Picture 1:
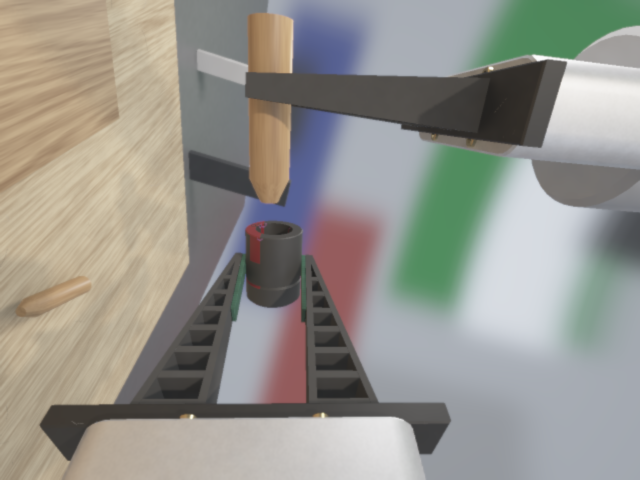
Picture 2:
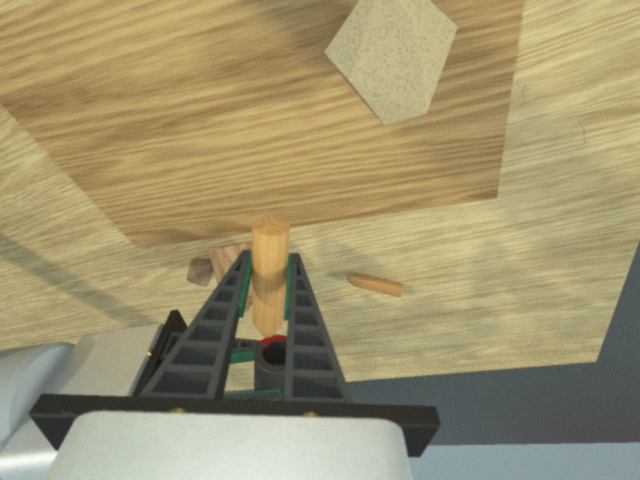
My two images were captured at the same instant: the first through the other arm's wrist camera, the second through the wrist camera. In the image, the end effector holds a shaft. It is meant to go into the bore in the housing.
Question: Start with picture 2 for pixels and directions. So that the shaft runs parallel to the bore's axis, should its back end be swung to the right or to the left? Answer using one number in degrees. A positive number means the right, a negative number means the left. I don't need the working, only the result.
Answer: 0
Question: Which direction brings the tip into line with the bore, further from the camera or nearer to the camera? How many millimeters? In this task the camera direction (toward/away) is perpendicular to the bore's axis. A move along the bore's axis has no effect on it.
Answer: Nearer, 2 mm
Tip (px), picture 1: [269, 201]
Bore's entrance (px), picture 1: [274, 228]
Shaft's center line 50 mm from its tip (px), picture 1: [270, 66]
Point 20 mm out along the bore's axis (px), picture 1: [274, 183]
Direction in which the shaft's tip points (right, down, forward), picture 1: [-0.06, 0.94, 0.35]
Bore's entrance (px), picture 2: [277, 352]
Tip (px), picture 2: [267, 331]
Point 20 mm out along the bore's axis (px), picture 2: [279, 326]
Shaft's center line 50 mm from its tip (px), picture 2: [270, 254]
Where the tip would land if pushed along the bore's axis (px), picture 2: [267, 349]
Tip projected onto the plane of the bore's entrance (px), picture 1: [268, 232]
